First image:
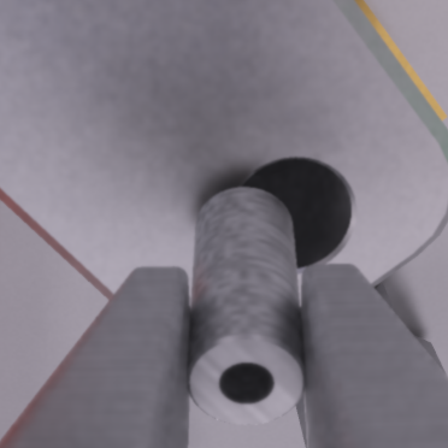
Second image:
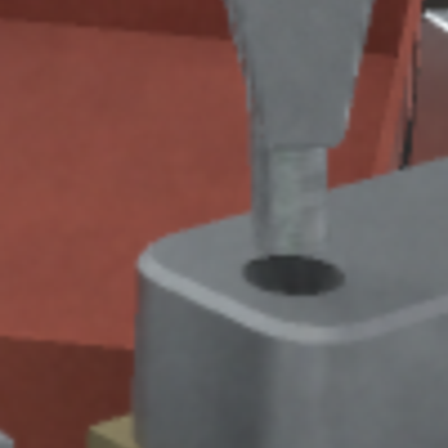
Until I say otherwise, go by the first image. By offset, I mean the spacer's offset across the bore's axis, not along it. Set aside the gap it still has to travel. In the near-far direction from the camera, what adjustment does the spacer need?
Move it farther from the camera.
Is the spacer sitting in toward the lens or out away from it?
in
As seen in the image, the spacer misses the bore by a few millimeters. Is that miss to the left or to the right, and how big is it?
To the left, 5 mm
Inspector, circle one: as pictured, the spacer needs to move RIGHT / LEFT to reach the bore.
Right
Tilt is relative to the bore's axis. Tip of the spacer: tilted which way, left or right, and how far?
6° to the right
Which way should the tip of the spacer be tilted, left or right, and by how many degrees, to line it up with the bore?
Left, 6 degrees
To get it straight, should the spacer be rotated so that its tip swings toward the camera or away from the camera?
Away from the camera
